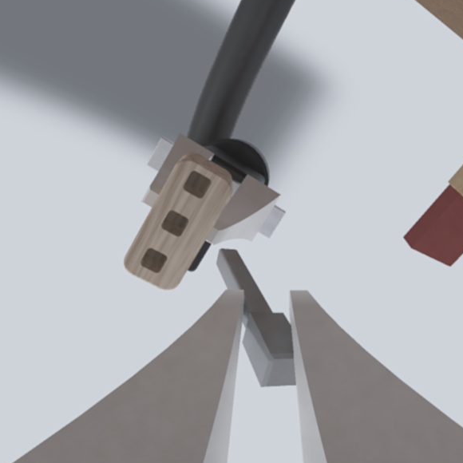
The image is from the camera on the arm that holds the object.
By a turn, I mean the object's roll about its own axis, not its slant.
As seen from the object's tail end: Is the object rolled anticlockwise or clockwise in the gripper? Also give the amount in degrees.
14° clockwise
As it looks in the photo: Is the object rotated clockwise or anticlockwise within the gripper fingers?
clockwise
